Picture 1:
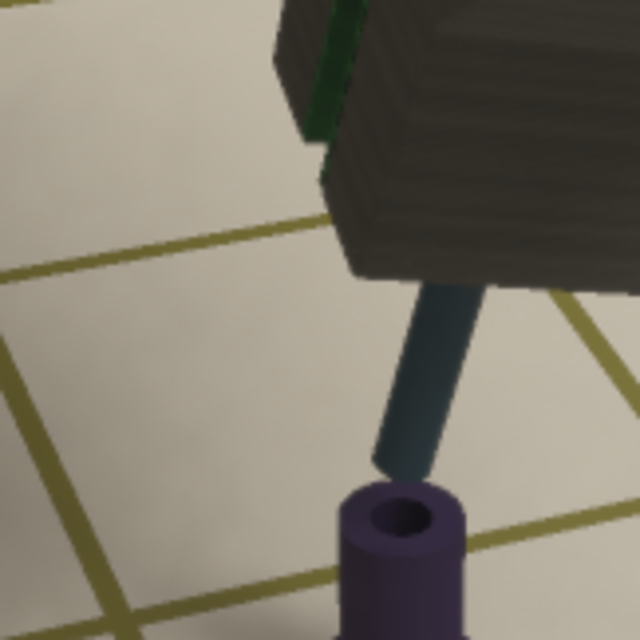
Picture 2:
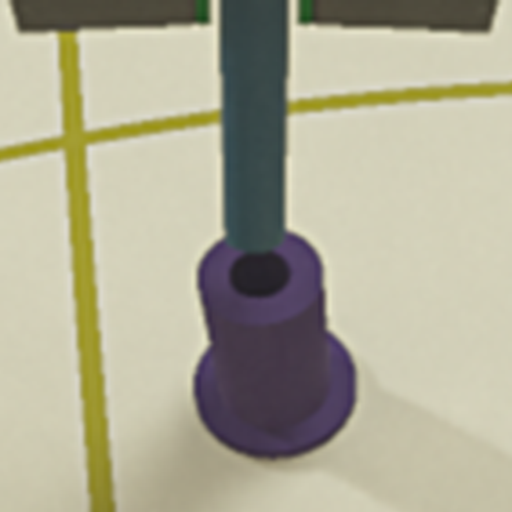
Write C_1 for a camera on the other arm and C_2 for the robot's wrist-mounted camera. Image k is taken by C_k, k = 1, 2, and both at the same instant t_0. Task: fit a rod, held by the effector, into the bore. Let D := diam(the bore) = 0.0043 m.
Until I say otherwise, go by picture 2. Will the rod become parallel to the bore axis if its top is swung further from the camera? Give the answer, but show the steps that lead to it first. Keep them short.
If it were straight, the rod would be seen about 39° from end-on
It's seen about 51° from end-on
Its top leans 51 - 39 = 12° further from the camera, so its leading end points nearer to the camera
So: no

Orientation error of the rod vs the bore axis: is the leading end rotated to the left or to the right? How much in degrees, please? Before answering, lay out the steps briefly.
Leading end at [254, 233]
10 mm back along its center line: [254, 111]
If it were straight, that would be at [239, 134]
The difference has a component of 17.6 px to the right
At about 17.0 px/mm, that's 17.6 / 17.0 = 1.0 mm
Its top leans asin(1.0 / 10) = 6° that way, so its leading end points to the left
So: left, 6°
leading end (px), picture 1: [401, 463]
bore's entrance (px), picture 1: [401, 517]
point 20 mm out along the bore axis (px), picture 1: [401, 265]
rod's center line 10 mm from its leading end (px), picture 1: [436, 344]
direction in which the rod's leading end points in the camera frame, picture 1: [-0.28, 0.69, 0.67]
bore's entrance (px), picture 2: [259, 273]
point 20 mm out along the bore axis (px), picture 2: [230, 72]
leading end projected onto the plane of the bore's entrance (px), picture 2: [259, 273]
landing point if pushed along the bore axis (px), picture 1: [401, 517]
